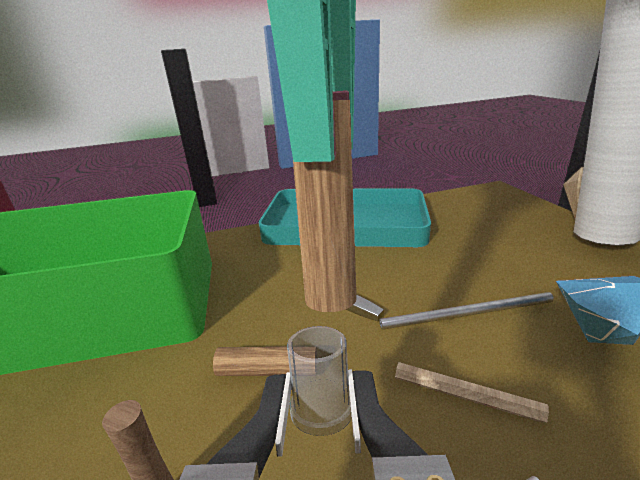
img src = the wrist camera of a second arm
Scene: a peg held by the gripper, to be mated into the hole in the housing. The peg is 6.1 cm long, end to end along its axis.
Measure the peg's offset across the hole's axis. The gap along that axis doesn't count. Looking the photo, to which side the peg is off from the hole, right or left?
Right
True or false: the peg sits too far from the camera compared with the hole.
False
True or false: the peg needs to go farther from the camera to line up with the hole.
True
